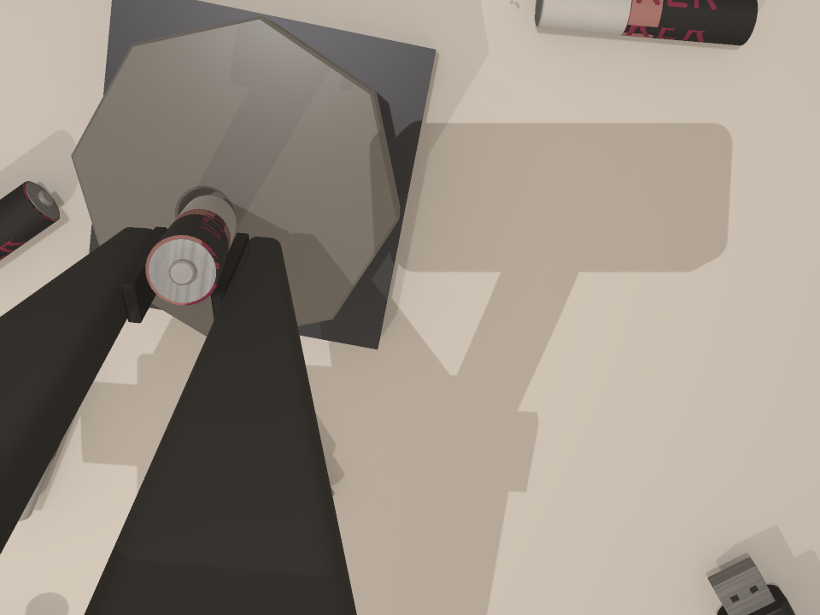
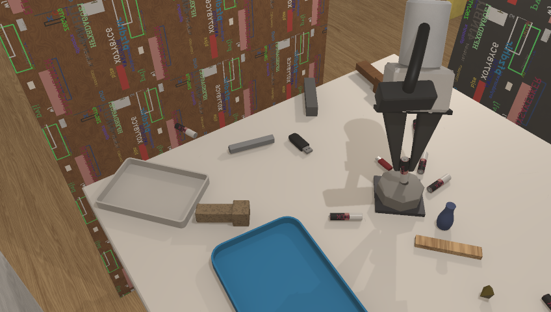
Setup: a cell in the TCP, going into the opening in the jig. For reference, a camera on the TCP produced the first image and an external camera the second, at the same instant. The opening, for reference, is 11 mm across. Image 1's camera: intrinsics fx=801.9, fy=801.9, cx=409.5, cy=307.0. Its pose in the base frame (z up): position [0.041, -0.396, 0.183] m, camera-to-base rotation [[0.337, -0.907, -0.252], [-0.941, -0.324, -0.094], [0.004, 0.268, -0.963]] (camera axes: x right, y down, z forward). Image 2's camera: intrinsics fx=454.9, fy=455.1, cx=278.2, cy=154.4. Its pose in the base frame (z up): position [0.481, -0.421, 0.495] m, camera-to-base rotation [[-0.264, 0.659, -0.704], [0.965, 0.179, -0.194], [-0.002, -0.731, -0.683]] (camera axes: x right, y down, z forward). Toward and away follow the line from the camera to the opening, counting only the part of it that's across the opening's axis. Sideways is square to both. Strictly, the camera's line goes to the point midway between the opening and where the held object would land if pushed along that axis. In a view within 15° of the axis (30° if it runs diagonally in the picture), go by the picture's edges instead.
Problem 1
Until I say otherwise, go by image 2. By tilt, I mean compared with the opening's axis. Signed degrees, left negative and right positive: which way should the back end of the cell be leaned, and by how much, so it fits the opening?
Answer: +8°
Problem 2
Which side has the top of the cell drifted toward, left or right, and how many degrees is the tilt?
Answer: Left, 8°
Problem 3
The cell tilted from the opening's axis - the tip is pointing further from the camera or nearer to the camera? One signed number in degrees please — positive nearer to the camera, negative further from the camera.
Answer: -4
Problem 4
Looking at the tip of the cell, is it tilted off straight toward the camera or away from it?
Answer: Away
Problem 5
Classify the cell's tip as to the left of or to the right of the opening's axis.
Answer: Left
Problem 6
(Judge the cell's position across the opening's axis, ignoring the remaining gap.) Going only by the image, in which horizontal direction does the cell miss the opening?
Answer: Leftward
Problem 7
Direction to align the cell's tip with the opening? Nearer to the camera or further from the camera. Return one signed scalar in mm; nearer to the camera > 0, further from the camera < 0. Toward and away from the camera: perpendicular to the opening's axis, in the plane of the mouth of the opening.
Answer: +0.2
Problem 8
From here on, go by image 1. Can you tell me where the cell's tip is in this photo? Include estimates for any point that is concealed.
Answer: (209, 221)
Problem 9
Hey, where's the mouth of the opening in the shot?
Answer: (204, 215)
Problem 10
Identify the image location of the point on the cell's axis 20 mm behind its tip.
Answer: (199, 240)
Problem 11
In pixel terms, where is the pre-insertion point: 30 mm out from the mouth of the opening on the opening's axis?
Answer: (160, 245)
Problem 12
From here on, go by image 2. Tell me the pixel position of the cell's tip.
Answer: (403, 180)
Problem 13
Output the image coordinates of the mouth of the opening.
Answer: (404, 182)
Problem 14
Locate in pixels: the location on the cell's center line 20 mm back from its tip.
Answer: (404, 171)
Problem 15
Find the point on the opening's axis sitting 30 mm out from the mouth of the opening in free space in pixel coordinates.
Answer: (408, 167)
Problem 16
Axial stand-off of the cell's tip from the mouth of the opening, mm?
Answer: 2.0 mm
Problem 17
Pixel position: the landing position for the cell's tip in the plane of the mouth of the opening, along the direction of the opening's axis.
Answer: (403, 181)
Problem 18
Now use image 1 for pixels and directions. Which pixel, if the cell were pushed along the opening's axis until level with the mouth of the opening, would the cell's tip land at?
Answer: (211, 219)
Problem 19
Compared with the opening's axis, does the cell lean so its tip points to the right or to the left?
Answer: Left
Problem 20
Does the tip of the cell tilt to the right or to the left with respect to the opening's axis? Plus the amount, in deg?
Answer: 8° left
